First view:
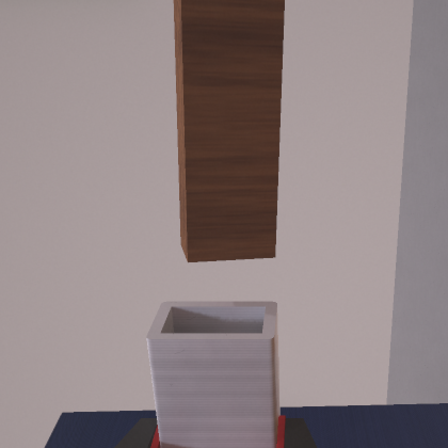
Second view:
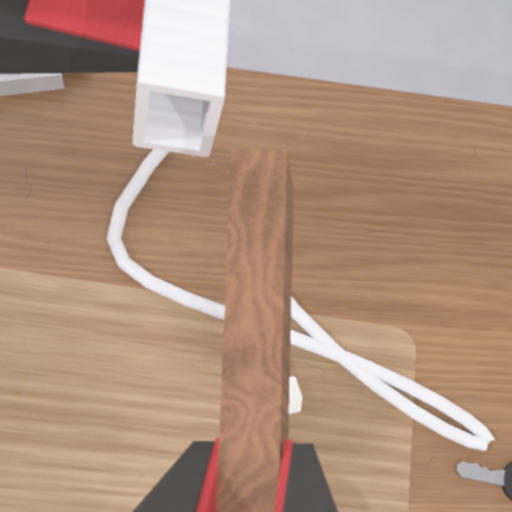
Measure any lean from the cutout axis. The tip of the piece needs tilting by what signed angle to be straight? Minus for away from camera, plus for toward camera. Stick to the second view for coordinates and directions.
-3°

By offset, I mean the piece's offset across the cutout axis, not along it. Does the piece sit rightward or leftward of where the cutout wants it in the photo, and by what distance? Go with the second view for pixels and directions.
Rightward, 16.3 mm

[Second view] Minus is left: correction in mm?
-16.3 mm

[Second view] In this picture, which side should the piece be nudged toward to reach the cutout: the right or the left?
It should be nudged toward the left.

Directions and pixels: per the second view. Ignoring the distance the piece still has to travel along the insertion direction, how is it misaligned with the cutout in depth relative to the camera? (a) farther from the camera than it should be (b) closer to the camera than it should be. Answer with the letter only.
a

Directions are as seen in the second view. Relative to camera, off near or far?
Far

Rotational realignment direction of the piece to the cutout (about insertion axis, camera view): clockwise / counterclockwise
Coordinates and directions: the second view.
clockwise

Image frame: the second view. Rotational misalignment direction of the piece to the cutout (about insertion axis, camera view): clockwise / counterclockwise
counterclockwise
